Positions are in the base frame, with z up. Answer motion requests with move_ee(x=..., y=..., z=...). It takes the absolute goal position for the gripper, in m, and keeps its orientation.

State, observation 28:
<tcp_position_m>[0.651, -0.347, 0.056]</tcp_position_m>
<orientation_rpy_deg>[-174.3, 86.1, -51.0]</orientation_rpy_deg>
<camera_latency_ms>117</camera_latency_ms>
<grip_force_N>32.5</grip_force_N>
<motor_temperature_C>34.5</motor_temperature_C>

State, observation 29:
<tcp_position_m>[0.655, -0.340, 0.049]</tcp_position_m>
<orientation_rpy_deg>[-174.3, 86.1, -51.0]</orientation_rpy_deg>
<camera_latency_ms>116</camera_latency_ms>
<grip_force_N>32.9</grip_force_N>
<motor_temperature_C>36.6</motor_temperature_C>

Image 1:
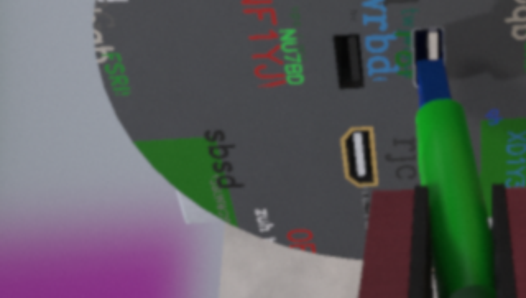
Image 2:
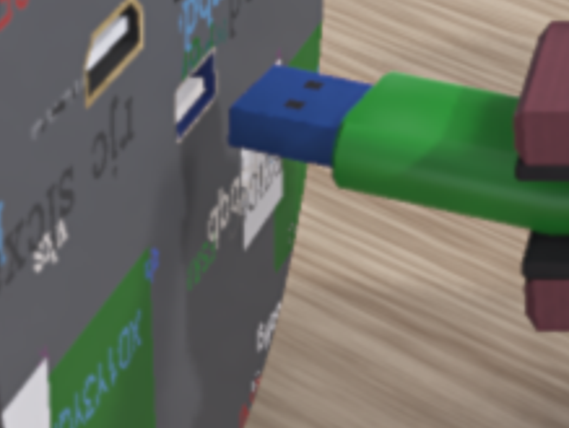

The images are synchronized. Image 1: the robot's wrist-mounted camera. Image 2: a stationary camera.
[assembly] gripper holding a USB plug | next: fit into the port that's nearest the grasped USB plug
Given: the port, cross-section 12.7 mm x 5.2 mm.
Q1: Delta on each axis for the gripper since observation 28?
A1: [0.004, 0.007, -0.007]
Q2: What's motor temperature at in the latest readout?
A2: 36.6 C
